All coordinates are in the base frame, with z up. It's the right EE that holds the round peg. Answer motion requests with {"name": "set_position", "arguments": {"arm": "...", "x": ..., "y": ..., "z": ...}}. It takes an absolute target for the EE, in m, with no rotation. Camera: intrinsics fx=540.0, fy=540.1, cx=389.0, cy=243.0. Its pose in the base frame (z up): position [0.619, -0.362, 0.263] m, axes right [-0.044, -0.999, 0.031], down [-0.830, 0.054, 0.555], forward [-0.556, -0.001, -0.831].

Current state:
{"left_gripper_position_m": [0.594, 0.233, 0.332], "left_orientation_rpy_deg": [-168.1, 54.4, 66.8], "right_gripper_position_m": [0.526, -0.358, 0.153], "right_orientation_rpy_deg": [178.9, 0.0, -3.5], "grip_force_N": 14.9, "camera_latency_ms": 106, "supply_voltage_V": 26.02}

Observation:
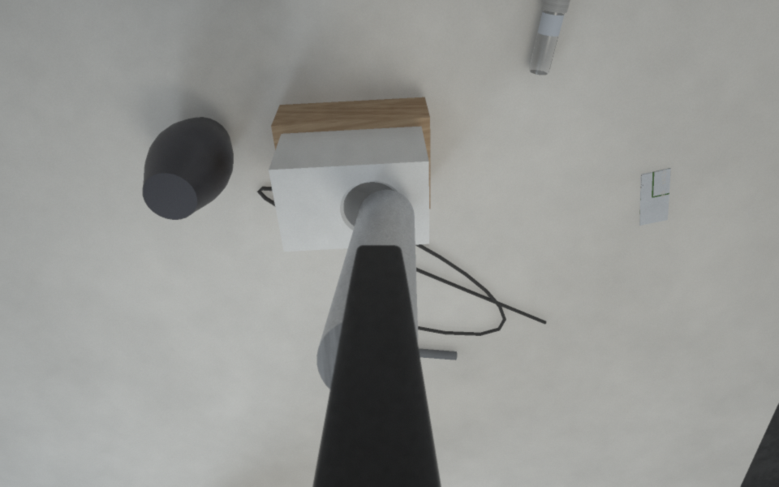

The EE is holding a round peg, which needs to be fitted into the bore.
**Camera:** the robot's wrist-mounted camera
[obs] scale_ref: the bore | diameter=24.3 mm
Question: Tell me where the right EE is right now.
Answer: [0.526, -0.358, 0.153]
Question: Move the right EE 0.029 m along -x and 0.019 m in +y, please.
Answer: {"name": "set_position", "arguments": {"arm": "right", "x": 0.497, "y": -0.339, "z": 0.153}}
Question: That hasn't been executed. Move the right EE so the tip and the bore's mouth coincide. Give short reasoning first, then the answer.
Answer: Now at [0.526, -0.358, 0.153]
Move by [0.001, 0.006, -0.006]
x: 0.526 + 0.001 = 0.527
y: -0.358 + 0.006 = -0.352
z: 0.153 - 0.006 = 0.147
=> {"name": "set_position", "arguments": {"arm": "right", "x": 0.527, "y": -0.352, "z": 0.147}}
